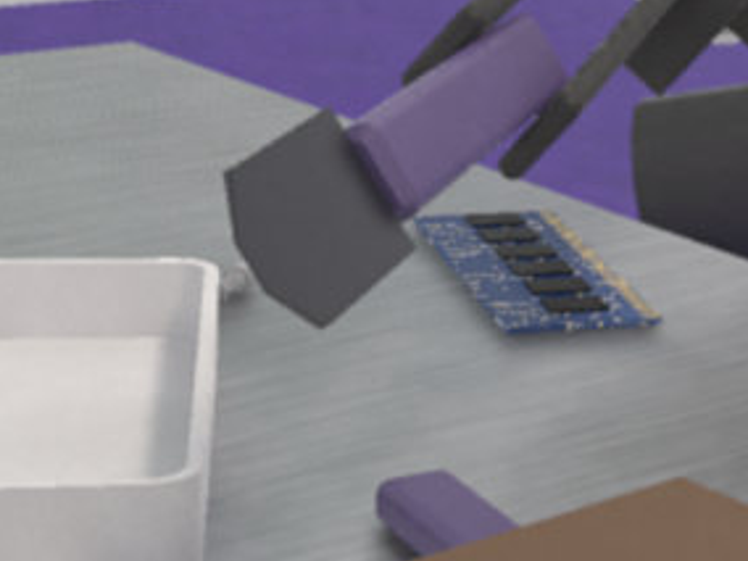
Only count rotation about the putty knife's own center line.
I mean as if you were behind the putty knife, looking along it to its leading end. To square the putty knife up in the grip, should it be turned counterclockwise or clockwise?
clockwise

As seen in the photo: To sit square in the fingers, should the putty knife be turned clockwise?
no

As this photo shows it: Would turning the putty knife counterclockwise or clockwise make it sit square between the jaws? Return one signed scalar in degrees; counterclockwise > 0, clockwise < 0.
17.5
